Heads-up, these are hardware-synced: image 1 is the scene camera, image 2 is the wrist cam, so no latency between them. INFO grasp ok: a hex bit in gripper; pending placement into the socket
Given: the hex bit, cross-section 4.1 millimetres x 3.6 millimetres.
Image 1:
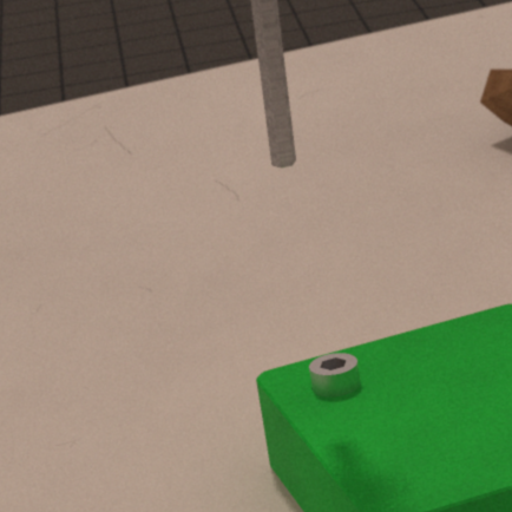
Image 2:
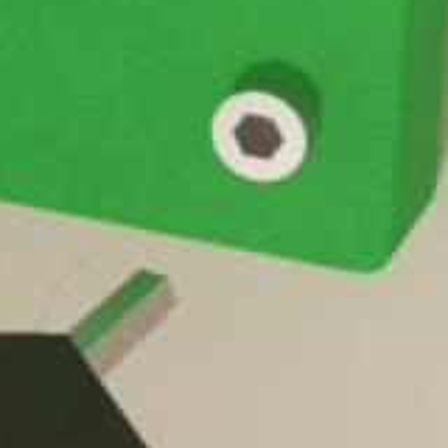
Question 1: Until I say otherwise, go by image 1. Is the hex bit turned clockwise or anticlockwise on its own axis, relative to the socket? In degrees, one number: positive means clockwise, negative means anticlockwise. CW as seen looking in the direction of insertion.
4

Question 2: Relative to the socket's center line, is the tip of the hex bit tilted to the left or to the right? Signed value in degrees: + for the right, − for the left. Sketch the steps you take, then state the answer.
Tip at x=284, y=163
20 mm back along its center line: x=269, y=44
If it were straight, that would be at x=266, y=44
The difference has a component of 3.2 px to the right
At about 6.44 px/mm, that's 3.2 / 6.44 = 0.5 mm
Its tail end leans asin(0.5 / 20) = 1° that way, so its tip points to the left
Answer: -1

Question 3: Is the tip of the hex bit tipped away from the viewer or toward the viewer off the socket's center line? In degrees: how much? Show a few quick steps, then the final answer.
If it were straight, the hex bit would be seen about 70° from end-on
It's seen about 68° from end-on
Its tail end leans 70 - 68 = 2° toward the viewer, so its tip points away from the viewer
Answer: 2° away

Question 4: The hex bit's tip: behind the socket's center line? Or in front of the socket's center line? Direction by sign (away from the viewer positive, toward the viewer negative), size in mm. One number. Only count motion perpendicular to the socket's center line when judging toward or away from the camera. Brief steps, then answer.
Image 1: tip at x=284, y=163, socket at x=333, y=363
Image 2: tip at x=152, y=293, socket at x=258, y=136
Let g be the gap along the axis, d the offset away from image 1's camera, and s the offset to the right in image 1
s ≈ -3.1 mm
In image 1 it looks 32.7 mm out along the axis: 0.9 g + 0.43 d = 32.7
In image 2 it looks 13.5 mm out along the axis: 0.42 g + 0.85 d + 0.33 s = 13.5
Solving: g = 36.9 mm, d = -1.1 mm
Answer: -1.1
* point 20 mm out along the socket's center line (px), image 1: x=317, y=254
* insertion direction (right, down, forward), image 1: [0.12, 0.91, 0.39]
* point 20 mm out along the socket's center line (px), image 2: x=183, y=210
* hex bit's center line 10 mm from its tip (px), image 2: x=100, y=341
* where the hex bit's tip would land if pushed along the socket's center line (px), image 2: x=296, y=142
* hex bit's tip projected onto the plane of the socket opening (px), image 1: x=314, y=369
